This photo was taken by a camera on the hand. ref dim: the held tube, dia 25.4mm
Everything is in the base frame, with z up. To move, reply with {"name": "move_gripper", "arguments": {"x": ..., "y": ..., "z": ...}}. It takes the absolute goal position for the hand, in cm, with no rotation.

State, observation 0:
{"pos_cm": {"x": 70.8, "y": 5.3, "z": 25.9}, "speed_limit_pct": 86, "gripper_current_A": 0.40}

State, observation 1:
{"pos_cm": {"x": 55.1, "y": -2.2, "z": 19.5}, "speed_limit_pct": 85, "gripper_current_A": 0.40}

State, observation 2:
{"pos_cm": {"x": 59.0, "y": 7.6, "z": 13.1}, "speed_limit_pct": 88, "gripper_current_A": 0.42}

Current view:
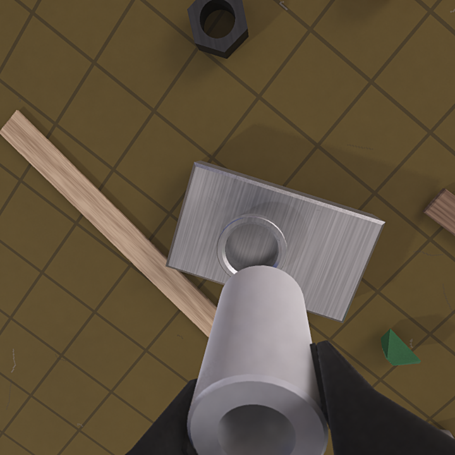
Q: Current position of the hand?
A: {"x": 59.0, "y": 7.6, "z": 13.1}
